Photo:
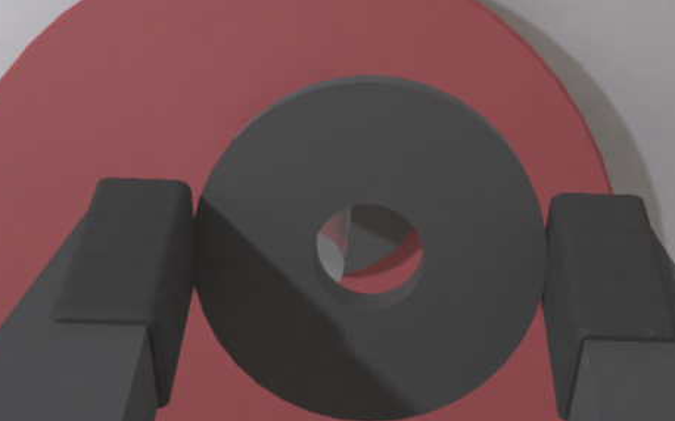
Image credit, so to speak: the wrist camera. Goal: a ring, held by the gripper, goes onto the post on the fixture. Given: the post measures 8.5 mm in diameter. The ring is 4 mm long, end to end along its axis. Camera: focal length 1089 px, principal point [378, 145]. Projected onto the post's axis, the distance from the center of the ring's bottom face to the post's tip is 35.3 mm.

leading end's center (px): [369, 243]
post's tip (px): [310, 264]
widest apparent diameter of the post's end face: 67 px
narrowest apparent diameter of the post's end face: 64 px
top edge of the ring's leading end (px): [369, 74]
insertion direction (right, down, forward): [0.01, -0.19, 0.98]
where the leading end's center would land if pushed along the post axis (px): [374, 164]
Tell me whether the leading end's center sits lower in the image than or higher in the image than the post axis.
higher
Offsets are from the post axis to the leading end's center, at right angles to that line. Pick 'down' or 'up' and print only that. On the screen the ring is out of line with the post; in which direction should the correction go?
down
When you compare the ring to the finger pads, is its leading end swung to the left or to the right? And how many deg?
2° right
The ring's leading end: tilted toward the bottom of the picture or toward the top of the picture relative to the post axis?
up
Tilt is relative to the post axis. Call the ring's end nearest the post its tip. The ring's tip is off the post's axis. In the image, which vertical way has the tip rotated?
Up
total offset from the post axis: 15 mm
